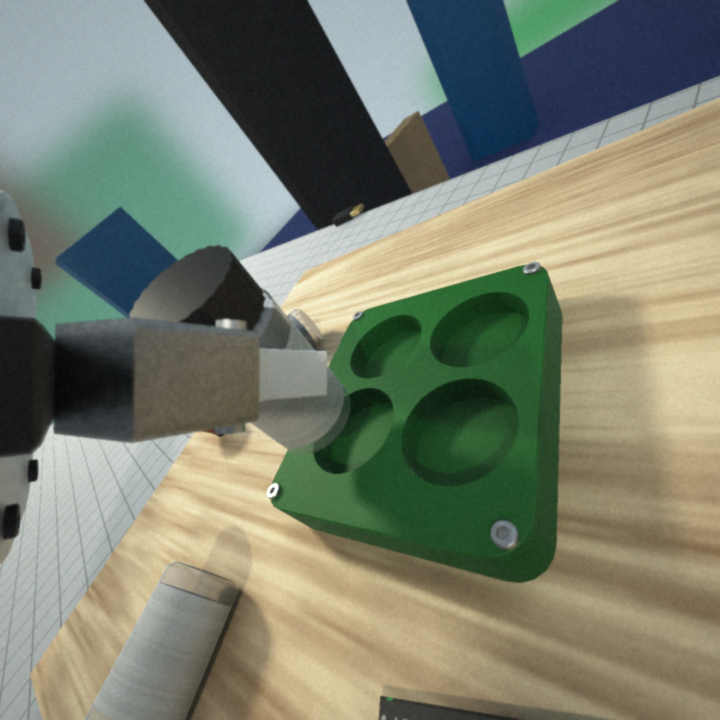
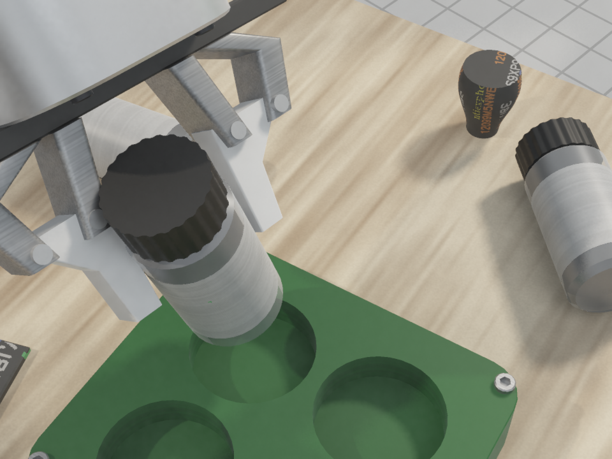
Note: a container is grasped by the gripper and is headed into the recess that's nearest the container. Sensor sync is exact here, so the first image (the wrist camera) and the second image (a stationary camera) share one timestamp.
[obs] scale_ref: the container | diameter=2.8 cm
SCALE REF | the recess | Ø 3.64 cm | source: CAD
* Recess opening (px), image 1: (351, 427)
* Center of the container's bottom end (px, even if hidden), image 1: (315, 416)
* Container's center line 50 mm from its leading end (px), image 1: (216, 321)
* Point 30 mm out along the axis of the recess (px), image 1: (298, 379)
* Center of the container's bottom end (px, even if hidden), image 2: (235, 301)
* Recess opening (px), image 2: (252, 346)
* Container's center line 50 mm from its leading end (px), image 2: (173, 210)
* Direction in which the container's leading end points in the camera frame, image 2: [0.23, 0.48, 0.85]
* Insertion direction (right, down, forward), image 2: [0.02, 0.64, 0.77]
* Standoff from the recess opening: 0.0163 m
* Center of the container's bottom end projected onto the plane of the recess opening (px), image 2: (239, 334)
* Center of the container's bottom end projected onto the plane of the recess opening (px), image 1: (343, 440)
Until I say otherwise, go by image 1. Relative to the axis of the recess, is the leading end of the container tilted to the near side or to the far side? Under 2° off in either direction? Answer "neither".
Far side
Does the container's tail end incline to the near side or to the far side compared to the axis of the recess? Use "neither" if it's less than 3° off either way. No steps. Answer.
Near side
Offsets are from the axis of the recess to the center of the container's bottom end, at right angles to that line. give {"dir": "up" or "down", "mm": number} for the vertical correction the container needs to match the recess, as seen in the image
{"dir": "up", "mm": 5.6}
